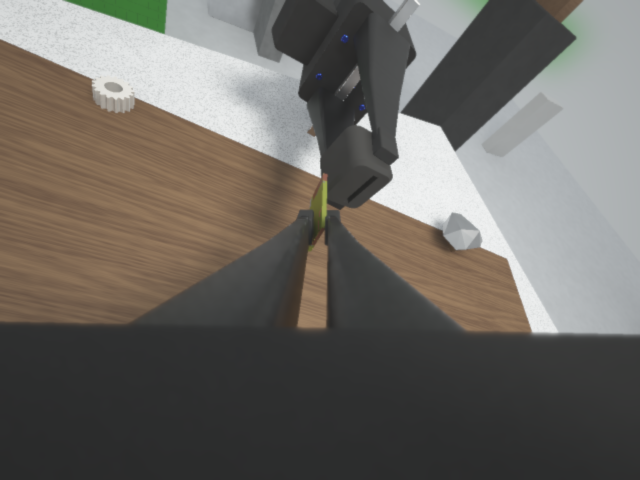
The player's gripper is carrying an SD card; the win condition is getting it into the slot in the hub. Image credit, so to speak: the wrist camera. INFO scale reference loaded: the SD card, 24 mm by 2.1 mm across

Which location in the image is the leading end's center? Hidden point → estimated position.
(318, 188)
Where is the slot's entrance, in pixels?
(360, 190)
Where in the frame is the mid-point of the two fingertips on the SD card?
(319, 221)
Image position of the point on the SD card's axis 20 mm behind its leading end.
(316, 219)
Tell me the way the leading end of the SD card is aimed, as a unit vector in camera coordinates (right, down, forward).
[0.02, -0.85, 0.53]
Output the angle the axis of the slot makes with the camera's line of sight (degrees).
51
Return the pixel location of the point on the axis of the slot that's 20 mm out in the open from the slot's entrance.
(364, 220)
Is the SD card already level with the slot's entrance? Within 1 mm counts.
Yes
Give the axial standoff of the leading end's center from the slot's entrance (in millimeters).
1
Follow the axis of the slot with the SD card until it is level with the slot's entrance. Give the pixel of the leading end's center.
(318, 187)
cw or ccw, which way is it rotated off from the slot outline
ccw
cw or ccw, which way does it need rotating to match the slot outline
cw
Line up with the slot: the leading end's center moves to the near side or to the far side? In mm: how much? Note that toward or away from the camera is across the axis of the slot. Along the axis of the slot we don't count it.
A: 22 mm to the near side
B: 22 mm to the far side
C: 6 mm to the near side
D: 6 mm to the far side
D
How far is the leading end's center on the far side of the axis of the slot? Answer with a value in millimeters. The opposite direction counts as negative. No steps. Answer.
-6
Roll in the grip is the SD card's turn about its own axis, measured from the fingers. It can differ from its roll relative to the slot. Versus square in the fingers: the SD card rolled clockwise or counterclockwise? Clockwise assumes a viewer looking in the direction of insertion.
Clockwise
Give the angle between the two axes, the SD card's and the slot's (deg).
5
